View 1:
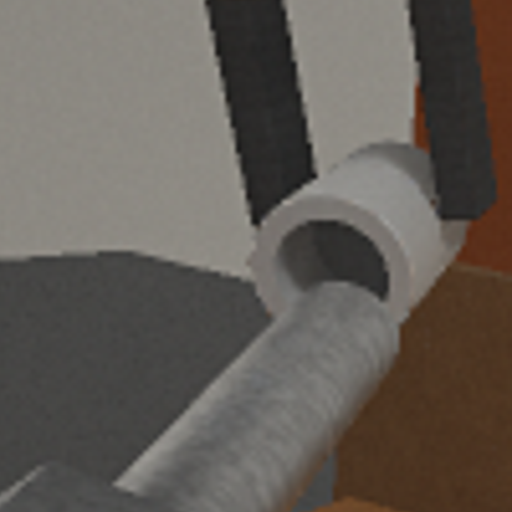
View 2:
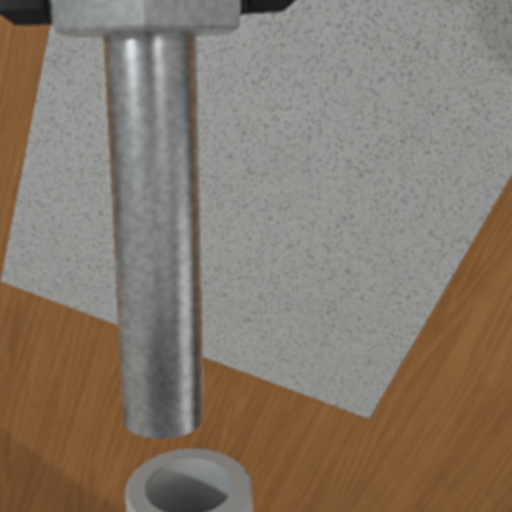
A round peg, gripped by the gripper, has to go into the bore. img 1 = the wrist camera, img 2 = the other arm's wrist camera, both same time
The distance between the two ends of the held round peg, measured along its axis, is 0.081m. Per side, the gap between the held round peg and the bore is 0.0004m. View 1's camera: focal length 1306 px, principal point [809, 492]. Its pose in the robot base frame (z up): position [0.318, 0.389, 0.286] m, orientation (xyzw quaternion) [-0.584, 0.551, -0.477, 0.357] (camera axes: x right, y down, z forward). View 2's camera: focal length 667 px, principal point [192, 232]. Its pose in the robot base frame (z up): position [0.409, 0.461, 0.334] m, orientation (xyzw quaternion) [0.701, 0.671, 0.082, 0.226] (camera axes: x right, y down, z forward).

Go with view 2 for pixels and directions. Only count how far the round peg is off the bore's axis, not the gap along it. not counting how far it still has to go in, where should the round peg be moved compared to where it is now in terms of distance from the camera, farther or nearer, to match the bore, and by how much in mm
nearer, 5 mm

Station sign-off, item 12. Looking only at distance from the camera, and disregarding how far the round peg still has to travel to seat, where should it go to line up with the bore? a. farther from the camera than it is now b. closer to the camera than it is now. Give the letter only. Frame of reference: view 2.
b

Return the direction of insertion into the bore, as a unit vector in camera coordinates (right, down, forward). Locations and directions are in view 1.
[-0.03, -0.44, 0.90]

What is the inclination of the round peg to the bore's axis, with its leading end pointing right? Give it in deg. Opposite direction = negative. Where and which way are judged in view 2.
-2

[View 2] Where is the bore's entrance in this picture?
[188, 485]

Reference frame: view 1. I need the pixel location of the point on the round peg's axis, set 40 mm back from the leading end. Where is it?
[220, 482]

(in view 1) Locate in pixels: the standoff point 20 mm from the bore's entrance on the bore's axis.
[281, 322]

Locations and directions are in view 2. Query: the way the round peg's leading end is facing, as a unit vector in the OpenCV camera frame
[0.02, 0.97, 0.24]

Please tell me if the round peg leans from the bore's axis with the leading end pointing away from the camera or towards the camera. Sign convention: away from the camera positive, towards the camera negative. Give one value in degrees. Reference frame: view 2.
-3

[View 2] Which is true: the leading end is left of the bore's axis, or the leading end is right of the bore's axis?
left

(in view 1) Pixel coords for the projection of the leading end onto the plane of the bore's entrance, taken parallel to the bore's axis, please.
[366, 308]

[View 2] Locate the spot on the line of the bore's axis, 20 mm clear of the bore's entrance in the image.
[182, 381]

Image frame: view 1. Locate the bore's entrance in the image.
[331, 275]

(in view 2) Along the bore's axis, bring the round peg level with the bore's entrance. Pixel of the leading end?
[167, 468]

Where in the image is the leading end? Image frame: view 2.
[163, 416]

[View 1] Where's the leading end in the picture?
[344, 334]

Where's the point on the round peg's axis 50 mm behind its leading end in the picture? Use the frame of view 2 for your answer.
[153, 126]

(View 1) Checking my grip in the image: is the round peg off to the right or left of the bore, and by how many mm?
Right, 4 mm
